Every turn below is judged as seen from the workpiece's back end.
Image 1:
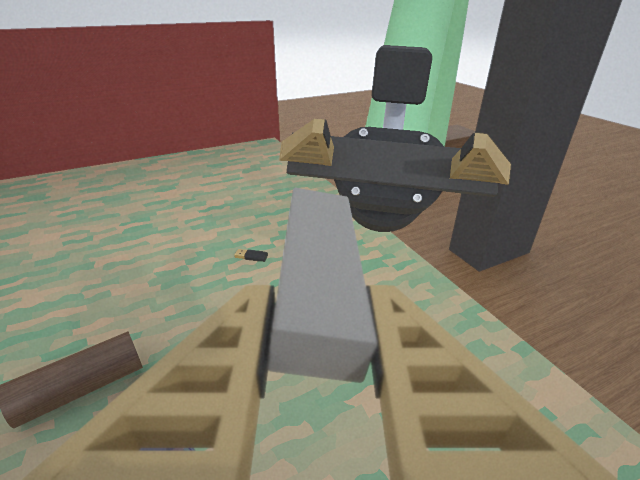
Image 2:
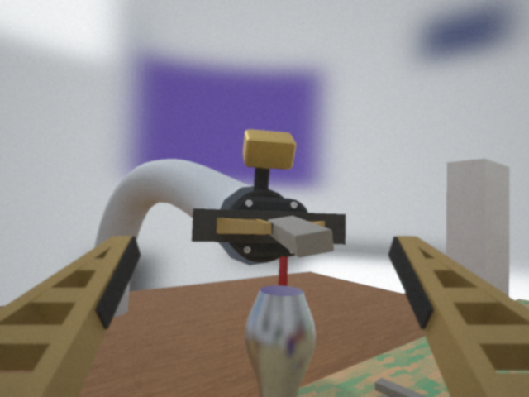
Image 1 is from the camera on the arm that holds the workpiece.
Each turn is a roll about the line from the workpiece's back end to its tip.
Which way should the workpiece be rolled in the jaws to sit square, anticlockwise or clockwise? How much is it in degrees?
11° anticlockwise

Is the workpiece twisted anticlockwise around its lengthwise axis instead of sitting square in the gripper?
No
